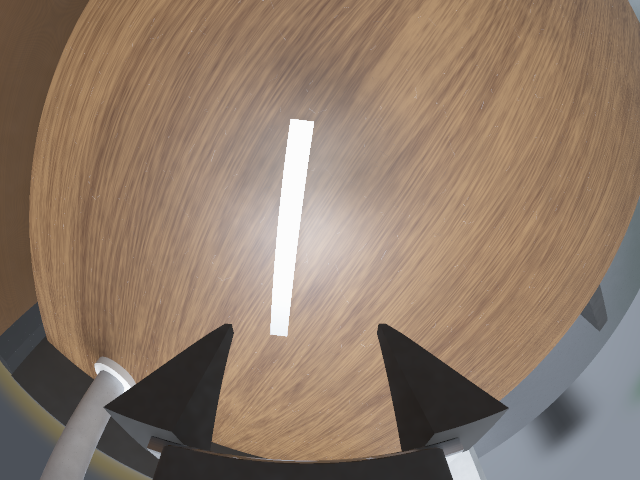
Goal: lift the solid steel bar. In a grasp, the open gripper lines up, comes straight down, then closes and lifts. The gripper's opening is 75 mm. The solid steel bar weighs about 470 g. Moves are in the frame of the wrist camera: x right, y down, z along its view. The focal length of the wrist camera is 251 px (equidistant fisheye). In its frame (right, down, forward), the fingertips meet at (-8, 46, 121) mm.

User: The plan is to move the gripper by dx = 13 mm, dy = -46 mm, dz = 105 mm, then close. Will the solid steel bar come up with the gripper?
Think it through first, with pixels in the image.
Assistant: Open fingertips: (284, 239) and (367, 239)
Their height above the table: 4 mm
Way in: a finger hits the solid steel bar at (283, 247).
Answer: No.

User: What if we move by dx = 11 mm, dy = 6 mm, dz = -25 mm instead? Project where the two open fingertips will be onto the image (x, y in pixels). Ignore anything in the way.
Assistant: (240, 361) and (413, 356)

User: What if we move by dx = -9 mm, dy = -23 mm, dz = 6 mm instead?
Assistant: (218, 283) and (360, 283)
